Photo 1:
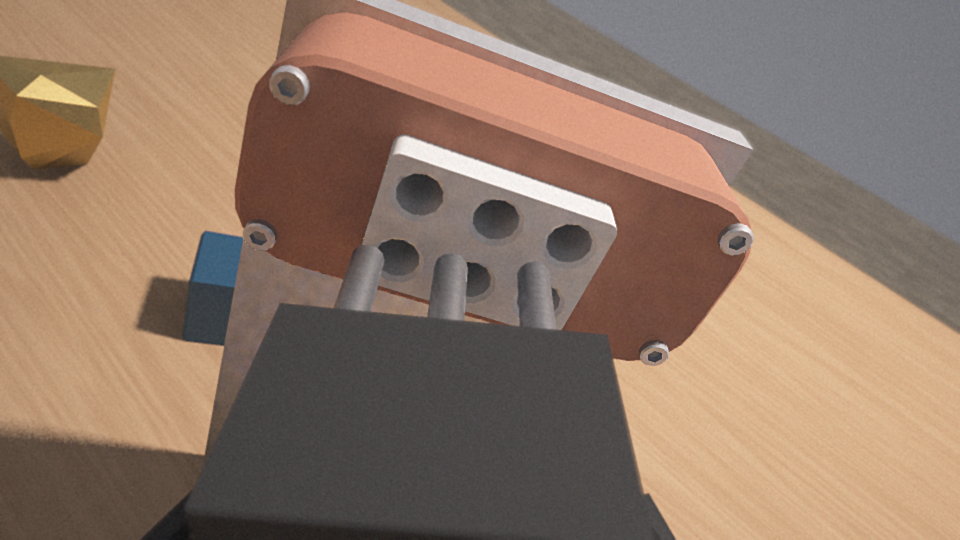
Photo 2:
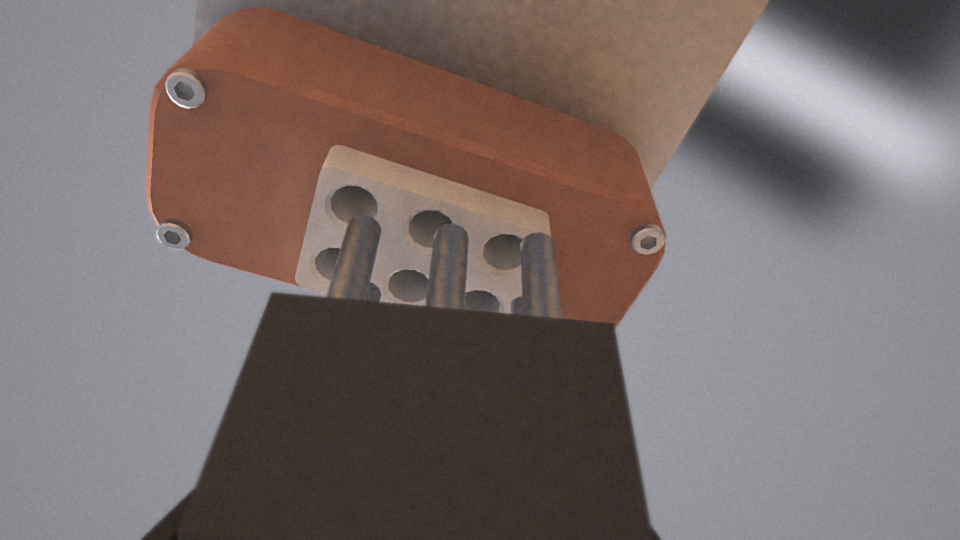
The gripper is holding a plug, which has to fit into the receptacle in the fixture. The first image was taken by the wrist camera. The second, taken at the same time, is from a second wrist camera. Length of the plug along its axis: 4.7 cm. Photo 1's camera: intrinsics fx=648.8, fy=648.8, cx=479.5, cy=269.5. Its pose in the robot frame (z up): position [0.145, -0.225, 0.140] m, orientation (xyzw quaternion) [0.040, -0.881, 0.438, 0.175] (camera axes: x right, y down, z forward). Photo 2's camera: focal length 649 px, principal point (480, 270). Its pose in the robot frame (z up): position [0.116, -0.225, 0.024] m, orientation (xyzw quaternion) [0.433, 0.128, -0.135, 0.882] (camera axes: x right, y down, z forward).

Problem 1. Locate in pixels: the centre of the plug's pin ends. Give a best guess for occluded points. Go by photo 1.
(447, 300)
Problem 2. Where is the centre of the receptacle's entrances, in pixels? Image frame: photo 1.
(482, 253)
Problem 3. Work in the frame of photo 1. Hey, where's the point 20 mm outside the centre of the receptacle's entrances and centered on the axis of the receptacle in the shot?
(479, 340)
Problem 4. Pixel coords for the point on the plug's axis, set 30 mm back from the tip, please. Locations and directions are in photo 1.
(431, 460)
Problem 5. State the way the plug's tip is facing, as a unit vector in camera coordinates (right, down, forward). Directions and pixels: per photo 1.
[0.02, -0.55, 0.83]
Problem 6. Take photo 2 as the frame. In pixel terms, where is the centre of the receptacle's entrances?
(419, 261)
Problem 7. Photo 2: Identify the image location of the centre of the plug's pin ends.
(448, 270)
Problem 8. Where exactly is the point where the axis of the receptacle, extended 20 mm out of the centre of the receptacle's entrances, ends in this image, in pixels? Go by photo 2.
(405, 354)
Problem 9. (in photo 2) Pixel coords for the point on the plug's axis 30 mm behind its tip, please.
(431, 450)
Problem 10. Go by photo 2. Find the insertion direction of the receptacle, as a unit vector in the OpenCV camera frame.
[0.02, -0.62, 0.78]
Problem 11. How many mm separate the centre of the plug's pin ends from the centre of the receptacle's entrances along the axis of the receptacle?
6.8 mm
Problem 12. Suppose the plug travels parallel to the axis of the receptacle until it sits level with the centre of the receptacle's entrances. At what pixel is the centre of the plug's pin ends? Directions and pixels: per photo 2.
(451, 242)
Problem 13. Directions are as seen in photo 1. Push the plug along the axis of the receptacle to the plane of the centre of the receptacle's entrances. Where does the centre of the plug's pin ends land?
(450, 273)
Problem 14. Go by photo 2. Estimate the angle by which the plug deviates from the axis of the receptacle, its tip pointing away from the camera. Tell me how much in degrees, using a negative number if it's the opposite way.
-2
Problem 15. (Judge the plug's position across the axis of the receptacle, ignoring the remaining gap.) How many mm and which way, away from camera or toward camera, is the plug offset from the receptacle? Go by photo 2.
4.6 mm toward the camera.
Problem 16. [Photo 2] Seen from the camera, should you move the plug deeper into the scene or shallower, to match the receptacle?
Deeper
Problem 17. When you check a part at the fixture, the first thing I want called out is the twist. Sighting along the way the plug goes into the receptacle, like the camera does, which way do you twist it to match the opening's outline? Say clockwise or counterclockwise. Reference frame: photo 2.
clockwise
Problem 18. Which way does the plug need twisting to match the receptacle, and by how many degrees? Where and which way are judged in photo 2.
Clockwise, 14°
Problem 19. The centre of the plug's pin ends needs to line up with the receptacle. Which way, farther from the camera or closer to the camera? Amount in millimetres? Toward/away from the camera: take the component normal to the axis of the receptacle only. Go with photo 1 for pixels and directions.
Closer, 4.2 mm
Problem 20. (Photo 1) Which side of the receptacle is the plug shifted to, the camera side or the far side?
The far side, 4.2 mm.
